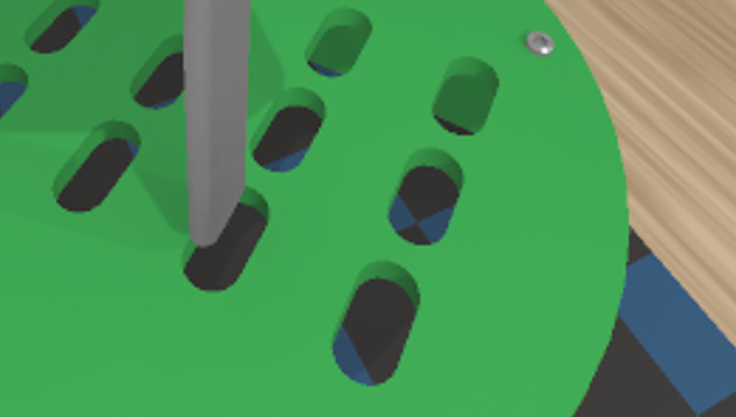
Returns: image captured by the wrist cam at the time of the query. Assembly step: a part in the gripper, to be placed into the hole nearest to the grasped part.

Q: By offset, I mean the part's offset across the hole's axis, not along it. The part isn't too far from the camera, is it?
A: Yes, it is.
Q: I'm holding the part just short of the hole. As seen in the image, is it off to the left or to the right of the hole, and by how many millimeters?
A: To the left, 1 mm
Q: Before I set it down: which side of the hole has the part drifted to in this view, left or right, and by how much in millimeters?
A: Left, 1 millimeter
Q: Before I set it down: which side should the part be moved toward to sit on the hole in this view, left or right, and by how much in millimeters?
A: Right, 1 millimeter
